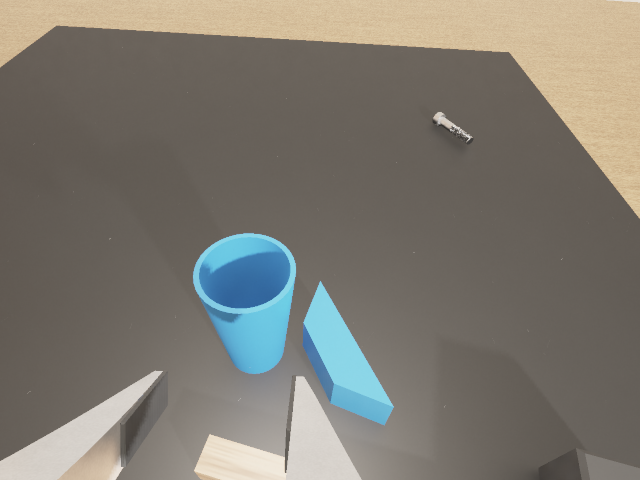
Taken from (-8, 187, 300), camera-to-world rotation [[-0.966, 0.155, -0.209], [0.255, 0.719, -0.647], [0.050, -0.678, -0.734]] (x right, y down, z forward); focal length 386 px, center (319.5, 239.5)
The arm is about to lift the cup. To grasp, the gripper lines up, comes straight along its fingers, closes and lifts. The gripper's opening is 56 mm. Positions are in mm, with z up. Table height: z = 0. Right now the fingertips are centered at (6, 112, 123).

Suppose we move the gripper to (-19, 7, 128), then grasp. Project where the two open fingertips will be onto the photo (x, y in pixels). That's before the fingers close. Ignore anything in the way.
(206, 214) and (294, 218)

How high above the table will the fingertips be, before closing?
128 mm

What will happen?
The fingers miss it, and close on air.
